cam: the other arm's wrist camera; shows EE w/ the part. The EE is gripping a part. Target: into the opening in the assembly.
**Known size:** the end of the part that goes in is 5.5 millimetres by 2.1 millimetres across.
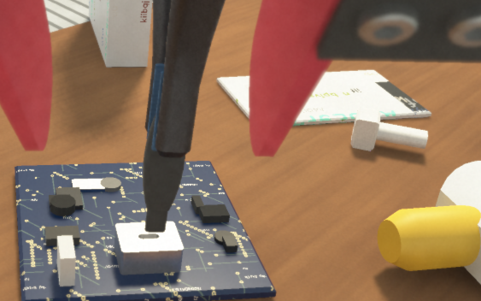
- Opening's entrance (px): (148, 236)
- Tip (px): (154, 230)
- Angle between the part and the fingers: 0 degrees
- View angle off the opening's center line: 55 degrees
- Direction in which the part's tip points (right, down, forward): [-0.10, 0.92, 0.37]
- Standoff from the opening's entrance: 7 mm
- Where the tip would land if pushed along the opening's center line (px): (152, 251)
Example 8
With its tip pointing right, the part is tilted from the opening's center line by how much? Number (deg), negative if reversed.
-2
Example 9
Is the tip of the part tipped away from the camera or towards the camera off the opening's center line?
Towards
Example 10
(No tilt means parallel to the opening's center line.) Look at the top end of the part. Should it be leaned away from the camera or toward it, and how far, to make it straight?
Toward the camera, 7 degrees
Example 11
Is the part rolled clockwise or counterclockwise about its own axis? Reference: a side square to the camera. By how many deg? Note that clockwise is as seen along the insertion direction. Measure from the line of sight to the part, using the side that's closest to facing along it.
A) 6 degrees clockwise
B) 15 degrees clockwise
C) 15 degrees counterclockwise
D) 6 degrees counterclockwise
C
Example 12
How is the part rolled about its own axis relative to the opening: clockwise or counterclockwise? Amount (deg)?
0 degrees
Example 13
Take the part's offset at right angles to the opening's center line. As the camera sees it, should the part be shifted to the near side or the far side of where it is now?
the far side
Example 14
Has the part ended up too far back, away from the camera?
No
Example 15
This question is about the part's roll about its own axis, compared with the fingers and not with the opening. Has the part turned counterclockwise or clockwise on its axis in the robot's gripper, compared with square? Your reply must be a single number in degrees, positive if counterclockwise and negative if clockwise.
0
